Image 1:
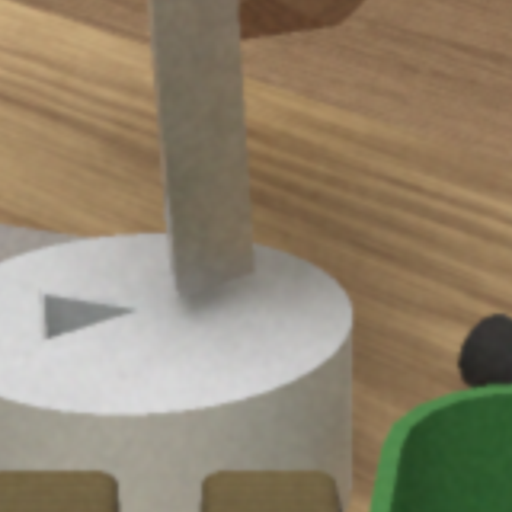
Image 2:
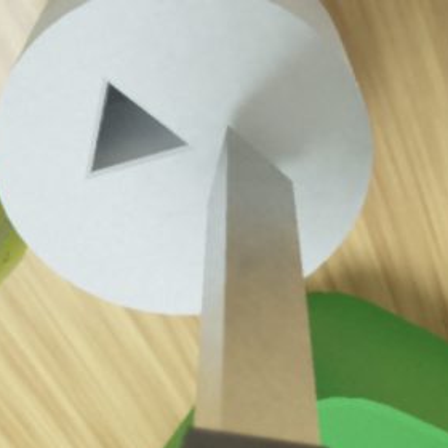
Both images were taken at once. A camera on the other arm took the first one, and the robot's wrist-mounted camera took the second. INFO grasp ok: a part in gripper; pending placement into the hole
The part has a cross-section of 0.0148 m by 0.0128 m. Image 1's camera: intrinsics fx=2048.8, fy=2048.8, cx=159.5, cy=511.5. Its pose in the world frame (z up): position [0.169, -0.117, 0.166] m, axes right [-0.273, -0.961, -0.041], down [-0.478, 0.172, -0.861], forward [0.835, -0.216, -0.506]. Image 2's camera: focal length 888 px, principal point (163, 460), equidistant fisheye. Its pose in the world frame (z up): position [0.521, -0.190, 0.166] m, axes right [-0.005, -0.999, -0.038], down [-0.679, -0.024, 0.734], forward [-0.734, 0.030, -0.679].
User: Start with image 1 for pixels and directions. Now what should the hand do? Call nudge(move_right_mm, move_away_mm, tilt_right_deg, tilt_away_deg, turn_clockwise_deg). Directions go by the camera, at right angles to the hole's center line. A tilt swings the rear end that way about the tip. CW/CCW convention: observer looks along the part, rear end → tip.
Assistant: nudge(-19.4, -0.7, 2, -2, 0)
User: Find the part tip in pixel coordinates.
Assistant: (200, 278)
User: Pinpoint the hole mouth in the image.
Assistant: (77, 310)
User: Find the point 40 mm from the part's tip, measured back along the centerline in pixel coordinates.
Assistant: (180, 23)
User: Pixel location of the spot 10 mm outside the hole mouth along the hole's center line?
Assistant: (73, 251)
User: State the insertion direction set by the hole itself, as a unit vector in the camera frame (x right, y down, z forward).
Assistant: [0.04, 0.86, 0.51]
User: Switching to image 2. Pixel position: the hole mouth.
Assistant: (128, 135)
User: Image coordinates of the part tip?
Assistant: (242, 169)
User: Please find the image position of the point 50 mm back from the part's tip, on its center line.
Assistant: (244, 352)
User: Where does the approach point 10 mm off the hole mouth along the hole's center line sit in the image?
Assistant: (124, 163)
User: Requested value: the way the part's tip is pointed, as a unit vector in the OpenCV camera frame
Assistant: [0.07, -0.70, 0.71]
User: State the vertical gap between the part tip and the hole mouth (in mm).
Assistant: 4.1 mm
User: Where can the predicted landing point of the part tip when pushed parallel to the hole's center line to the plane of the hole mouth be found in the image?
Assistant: (241, 158)
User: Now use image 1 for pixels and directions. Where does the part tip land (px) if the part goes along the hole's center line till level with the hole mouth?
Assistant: (201, 302)
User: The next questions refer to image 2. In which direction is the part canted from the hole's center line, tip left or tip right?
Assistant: right
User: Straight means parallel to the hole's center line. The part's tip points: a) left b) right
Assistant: b
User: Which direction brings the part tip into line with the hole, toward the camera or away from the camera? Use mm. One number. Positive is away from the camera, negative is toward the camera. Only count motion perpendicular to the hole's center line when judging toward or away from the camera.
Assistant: -3.5
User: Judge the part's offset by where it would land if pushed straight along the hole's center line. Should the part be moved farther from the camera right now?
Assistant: No
